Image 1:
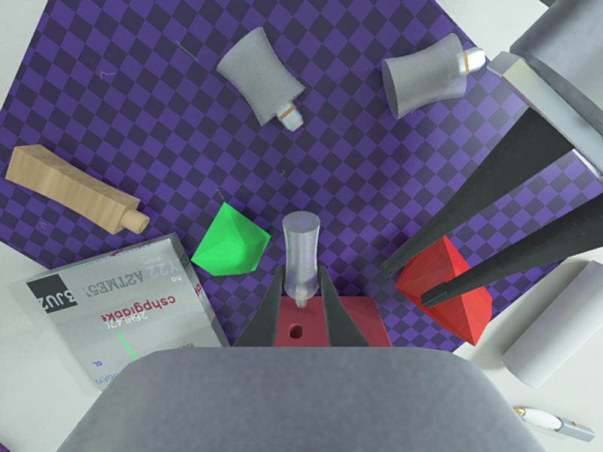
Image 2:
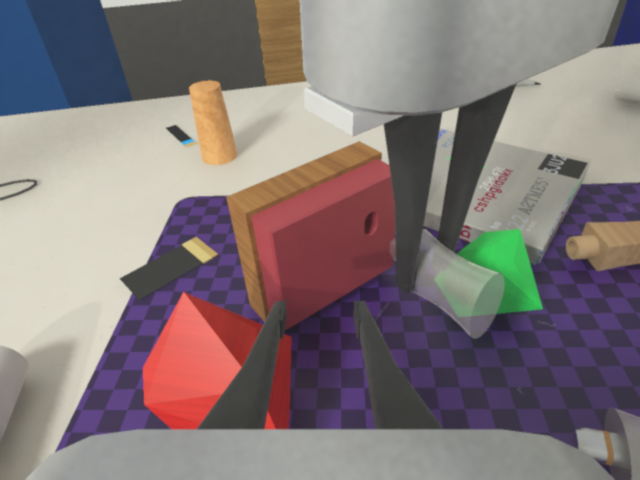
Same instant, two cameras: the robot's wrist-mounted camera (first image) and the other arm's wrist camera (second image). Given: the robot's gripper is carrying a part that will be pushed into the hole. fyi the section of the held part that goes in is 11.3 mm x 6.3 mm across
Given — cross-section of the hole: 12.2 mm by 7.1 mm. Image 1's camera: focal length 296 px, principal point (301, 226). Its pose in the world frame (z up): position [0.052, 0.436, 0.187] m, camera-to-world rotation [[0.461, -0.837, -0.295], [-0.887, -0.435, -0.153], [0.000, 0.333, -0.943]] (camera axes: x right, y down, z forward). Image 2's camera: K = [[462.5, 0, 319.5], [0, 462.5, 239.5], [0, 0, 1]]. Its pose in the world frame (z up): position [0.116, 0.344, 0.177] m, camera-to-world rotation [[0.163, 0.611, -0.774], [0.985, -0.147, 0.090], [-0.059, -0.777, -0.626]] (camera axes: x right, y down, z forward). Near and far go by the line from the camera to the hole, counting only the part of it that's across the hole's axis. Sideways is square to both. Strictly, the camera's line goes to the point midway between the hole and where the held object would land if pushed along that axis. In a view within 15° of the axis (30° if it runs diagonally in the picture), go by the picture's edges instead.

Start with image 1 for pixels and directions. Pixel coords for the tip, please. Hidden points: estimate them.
(301, 303)

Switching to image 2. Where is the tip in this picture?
(393, 246)

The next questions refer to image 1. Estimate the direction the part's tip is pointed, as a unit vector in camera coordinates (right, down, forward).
[0.00, 0.93, 0.36]

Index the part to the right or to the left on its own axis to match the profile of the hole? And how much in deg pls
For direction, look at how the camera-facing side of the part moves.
right, 1°

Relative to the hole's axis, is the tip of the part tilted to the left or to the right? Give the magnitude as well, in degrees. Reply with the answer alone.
0°

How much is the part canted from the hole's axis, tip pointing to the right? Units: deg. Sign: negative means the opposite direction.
0

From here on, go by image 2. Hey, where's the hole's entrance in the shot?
(371, 223)

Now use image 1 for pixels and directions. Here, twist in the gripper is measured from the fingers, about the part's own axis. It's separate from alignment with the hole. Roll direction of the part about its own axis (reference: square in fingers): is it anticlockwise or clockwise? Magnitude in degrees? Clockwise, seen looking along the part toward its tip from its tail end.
clockwise, 1°

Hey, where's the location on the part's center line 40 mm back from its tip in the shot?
(301, 235)

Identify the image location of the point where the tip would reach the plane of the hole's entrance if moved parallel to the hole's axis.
(301, 330)

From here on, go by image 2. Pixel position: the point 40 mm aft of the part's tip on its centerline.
(469, 295)

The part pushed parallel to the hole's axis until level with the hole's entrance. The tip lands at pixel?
(365, 226)

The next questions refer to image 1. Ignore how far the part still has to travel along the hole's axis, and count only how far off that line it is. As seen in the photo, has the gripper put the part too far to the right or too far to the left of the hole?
It has put it too far to the right.

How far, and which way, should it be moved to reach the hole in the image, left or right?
3.2 mm left

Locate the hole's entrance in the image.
(295, 330)

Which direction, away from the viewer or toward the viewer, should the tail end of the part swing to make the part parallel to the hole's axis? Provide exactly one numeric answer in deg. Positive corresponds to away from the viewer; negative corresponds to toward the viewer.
2

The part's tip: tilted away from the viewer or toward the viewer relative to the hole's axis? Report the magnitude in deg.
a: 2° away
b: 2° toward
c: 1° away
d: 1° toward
a

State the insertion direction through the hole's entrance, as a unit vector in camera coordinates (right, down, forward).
[0.00, 0.94, 0.33]

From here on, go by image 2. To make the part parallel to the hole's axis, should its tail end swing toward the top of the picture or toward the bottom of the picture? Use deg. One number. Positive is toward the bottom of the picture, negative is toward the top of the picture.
1
